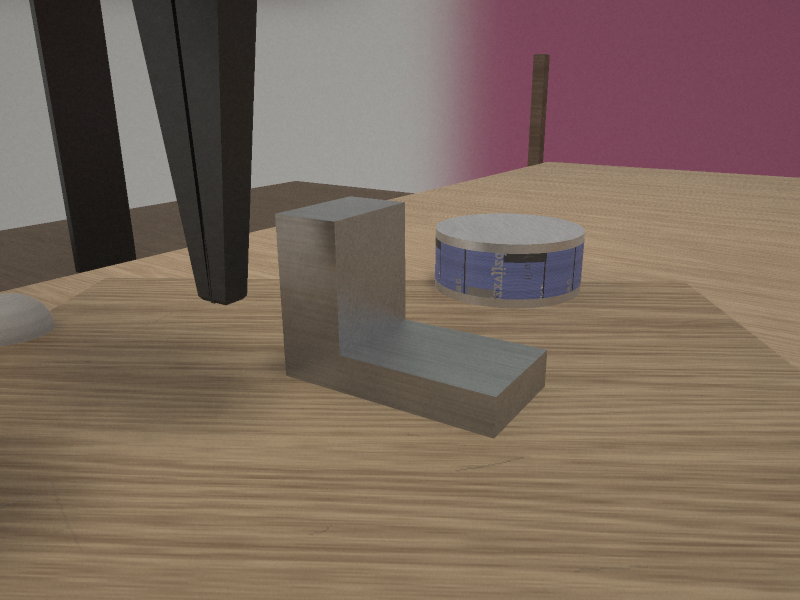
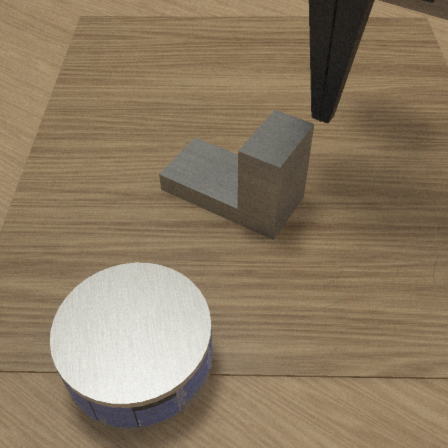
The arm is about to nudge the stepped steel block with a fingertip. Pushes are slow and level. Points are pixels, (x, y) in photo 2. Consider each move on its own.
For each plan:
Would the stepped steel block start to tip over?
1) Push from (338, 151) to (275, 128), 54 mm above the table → No
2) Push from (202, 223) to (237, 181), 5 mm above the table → No
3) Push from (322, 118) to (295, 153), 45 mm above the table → No
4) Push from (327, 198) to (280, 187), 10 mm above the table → No
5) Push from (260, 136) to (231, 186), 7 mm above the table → No
